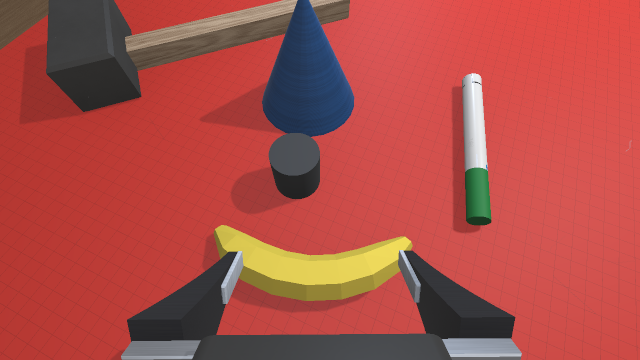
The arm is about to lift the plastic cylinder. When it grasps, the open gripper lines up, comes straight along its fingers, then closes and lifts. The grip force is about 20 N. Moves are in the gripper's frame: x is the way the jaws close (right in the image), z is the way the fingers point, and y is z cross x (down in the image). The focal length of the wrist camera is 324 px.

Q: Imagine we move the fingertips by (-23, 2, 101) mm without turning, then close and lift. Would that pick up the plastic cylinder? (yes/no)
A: no

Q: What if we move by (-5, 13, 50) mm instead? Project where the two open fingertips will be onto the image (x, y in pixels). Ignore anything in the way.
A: (255, 235) and (370, 235)

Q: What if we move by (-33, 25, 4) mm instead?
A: (178, 302) and (323, 301)
